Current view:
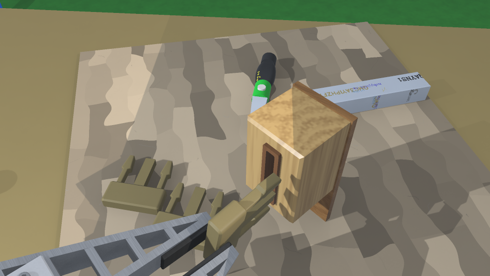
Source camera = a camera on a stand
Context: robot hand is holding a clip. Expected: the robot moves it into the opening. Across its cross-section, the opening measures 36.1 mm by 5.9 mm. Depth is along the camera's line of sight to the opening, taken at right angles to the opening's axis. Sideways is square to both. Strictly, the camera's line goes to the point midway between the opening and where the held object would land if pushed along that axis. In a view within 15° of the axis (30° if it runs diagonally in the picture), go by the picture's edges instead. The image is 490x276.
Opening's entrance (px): [268, 176]
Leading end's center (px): [271, 192]
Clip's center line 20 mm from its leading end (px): [243, 217]
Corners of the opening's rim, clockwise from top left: [266, 150], [274, 156], [270, 200], [262, 194]
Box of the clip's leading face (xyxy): [261, 172, 281, 211]
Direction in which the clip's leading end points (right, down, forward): [0.69, -0.51, 0.51]
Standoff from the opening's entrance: 7.3 mm
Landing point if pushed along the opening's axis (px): [281, 185]
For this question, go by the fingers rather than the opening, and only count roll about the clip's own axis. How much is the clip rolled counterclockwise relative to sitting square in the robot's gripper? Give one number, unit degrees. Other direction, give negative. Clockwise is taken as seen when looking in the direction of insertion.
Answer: +5
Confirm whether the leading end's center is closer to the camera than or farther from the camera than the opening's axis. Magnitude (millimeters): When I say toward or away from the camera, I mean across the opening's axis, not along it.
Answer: 5.4 mm closer
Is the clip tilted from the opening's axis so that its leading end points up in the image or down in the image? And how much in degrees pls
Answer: 3 degrees up
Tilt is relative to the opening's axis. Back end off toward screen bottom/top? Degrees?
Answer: Toward screen bottom, 3°
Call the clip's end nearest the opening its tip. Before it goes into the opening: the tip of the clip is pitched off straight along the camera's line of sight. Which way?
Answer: Away from the lens
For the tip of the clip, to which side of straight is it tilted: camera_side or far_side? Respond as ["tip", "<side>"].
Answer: ["tip", "far_side"]
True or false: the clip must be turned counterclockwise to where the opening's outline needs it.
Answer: True
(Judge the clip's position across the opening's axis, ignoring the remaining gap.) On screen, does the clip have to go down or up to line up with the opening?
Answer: Up
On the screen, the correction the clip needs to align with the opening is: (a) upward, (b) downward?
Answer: (a) upward
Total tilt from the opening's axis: 4 degrees
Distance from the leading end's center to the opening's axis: 9.1 mm
